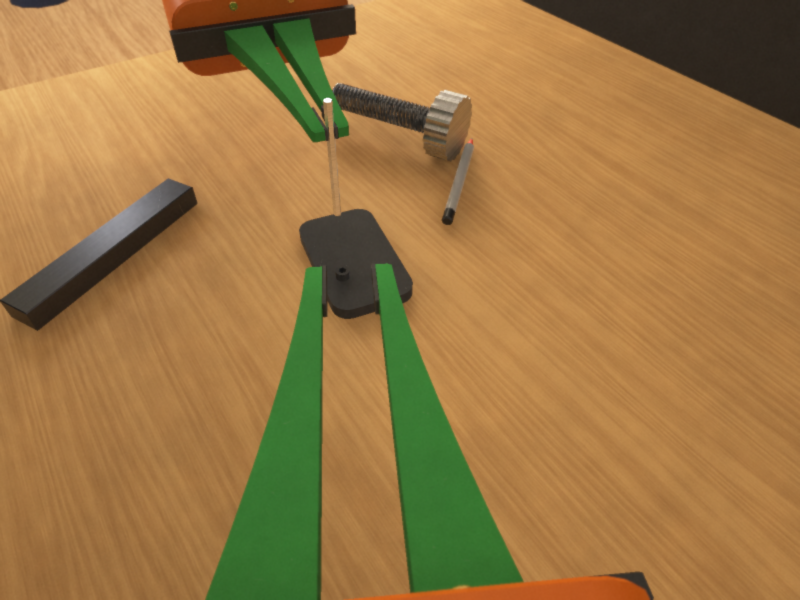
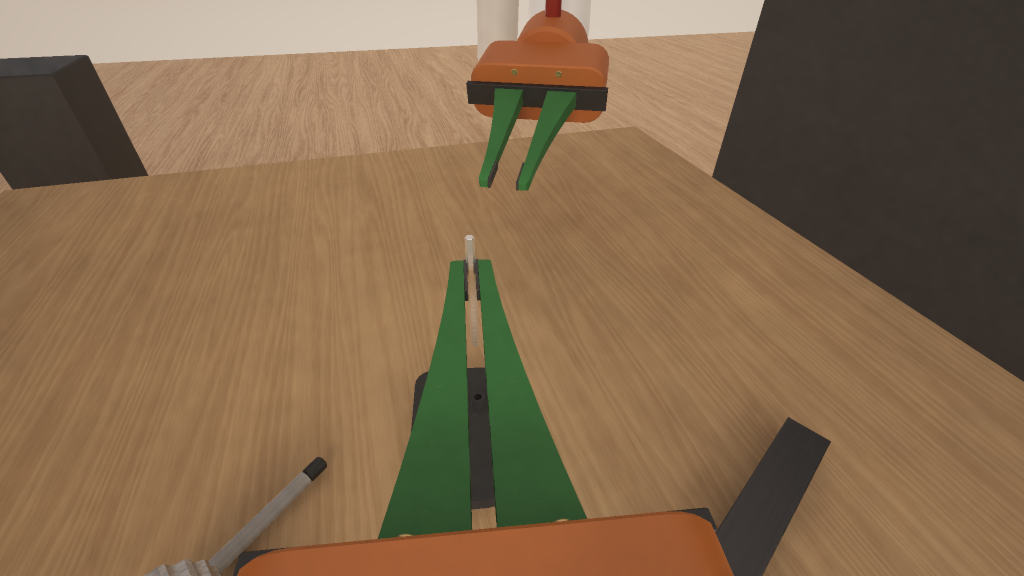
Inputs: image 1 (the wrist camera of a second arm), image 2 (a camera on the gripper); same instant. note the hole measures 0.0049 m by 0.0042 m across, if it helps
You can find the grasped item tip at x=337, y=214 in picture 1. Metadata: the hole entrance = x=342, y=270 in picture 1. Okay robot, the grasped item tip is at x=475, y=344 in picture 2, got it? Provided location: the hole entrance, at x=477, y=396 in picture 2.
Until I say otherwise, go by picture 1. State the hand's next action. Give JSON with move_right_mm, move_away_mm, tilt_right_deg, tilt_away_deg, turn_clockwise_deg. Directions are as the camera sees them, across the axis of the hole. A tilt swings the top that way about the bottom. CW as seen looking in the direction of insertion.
{"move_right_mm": -0.1, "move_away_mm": 0.2, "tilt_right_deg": 0, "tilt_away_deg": 0, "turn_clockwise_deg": 0}

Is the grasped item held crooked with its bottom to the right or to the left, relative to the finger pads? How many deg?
0°
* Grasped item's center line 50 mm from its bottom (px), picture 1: x=330, y=129
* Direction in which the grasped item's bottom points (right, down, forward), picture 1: [-0.01, 0.68, 0.73]
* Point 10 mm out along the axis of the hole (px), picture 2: x=477, y=385
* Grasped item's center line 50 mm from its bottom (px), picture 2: x=470, y=264
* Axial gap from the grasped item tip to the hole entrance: 41.7 mm
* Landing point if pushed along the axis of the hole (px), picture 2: x=477, y=396
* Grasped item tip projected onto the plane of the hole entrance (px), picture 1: x=342, y=270
